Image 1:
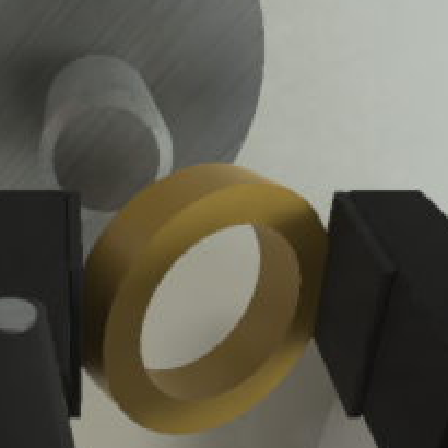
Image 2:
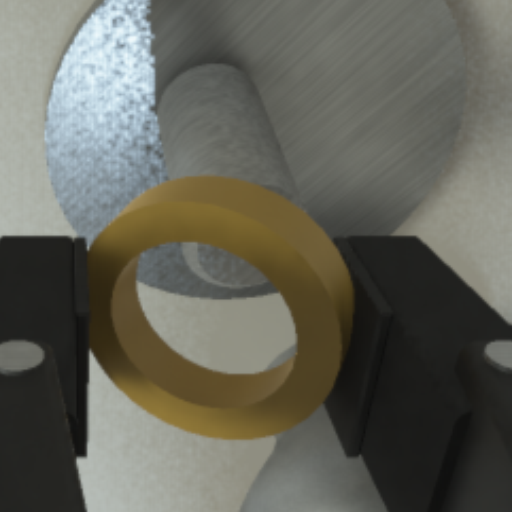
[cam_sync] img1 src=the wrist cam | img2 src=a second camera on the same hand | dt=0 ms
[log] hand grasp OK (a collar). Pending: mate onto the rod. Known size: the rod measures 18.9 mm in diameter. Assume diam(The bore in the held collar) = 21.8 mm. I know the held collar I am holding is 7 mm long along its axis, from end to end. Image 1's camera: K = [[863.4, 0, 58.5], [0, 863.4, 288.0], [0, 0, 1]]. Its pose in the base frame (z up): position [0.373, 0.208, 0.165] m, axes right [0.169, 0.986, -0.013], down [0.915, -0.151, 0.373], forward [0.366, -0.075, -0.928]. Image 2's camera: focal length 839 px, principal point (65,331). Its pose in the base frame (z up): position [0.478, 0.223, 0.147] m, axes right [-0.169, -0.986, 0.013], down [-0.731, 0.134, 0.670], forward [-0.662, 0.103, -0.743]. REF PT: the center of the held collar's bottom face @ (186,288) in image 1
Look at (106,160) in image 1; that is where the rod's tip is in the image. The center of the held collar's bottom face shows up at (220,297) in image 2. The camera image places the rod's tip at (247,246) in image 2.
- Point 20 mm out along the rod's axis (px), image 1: (112,200)
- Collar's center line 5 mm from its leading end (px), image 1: (211,307)
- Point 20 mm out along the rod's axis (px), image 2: (274,338)
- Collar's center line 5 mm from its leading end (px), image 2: (206,319)
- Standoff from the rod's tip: 0.023 m
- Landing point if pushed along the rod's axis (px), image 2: (195,189)
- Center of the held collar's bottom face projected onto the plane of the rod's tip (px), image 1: (165,227)
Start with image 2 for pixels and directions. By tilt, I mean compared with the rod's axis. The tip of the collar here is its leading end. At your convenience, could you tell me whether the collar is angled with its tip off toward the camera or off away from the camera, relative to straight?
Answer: Away
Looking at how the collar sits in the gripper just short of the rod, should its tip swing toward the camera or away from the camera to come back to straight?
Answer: Its tip should swing 16° toward the camera.
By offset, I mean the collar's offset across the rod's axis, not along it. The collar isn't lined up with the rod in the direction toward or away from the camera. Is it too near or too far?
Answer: Too near
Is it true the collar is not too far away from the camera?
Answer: Yes
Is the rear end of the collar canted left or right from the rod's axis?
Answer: Left
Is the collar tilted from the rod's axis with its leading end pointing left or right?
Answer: Right
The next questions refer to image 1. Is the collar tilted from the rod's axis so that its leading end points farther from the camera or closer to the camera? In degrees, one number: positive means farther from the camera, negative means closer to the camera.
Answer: -14
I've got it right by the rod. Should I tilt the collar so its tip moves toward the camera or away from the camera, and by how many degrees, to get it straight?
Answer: Tip away from the camera, 14°
